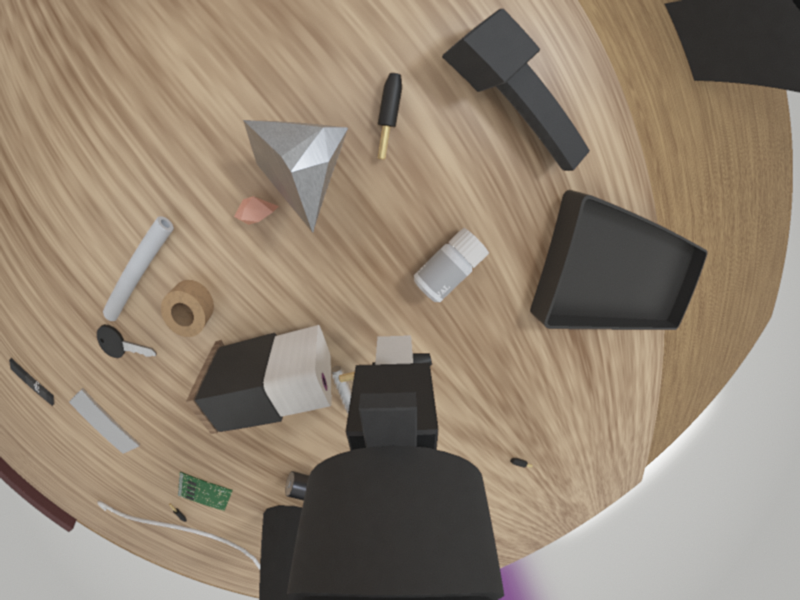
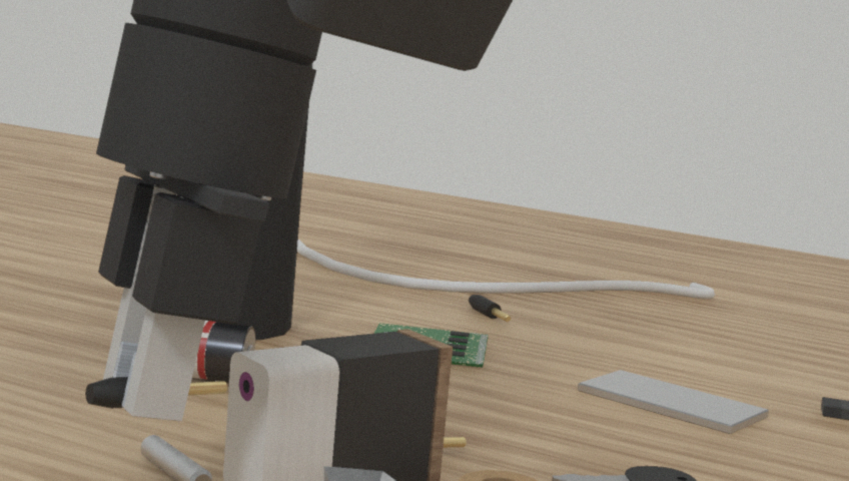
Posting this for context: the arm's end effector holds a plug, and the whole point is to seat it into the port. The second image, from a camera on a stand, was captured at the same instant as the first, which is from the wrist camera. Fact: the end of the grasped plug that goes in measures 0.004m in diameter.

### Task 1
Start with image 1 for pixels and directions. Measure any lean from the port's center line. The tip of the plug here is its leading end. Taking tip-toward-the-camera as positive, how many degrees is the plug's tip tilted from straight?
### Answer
-3 degrees

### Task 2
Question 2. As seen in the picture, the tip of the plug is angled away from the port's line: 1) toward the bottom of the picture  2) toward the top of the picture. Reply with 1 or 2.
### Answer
2

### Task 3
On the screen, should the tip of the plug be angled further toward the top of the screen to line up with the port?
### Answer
No
